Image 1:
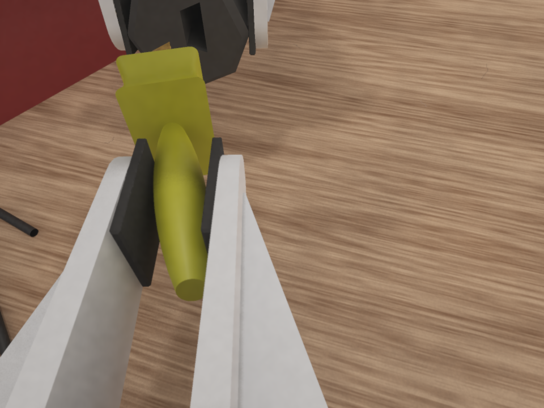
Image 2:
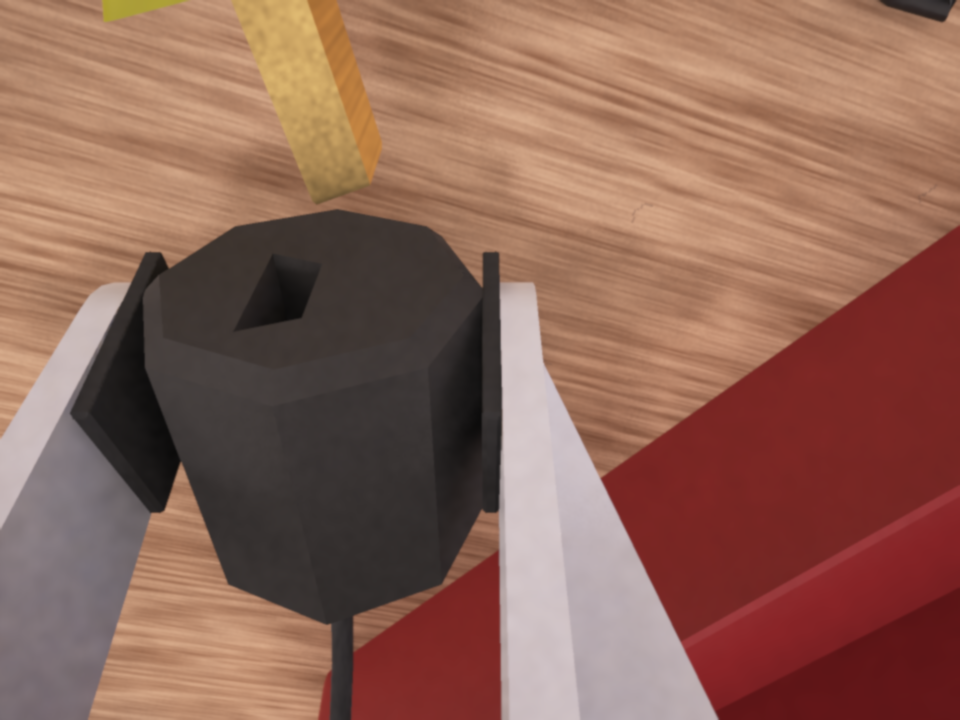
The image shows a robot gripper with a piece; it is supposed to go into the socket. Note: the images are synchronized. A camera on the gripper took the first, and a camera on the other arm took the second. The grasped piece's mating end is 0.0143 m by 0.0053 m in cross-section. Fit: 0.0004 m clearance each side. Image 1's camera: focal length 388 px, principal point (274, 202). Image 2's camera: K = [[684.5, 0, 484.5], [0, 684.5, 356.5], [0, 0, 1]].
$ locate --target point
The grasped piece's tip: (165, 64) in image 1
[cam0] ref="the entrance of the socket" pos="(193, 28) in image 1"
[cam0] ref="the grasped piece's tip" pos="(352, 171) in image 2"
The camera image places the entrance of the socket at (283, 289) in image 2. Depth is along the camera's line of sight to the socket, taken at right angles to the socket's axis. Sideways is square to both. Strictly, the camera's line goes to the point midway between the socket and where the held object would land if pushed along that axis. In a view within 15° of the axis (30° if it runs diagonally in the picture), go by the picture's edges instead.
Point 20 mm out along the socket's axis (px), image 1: (185, 66)
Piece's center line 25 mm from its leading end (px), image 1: (172, 118)
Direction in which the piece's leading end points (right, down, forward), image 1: [-0.23, -0.76, 0.60]
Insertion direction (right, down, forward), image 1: [-0.02, -0.79, 0.62]
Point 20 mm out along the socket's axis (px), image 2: (243, 94)
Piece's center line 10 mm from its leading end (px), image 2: (317, 70)
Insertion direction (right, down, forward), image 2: [0.00, 0.80, 0.61]
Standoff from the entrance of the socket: 11 mm
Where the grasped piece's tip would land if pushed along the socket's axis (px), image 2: (364, 265)
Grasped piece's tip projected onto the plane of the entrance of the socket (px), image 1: (171, 44)
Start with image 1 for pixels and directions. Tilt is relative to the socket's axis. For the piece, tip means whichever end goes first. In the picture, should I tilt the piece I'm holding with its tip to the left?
No
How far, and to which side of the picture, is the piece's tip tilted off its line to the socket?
11.6° to the left
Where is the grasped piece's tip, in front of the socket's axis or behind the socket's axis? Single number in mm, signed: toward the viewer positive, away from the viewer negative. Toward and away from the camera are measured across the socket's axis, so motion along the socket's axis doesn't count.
-8
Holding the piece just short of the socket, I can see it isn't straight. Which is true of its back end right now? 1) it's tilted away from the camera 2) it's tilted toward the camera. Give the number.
2
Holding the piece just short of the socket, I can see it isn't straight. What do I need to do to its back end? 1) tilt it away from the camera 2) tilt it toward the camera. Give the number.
1
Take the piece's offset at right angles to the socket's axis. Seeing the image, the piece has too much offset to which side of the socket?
The left
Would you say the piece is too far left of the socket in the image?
Yes
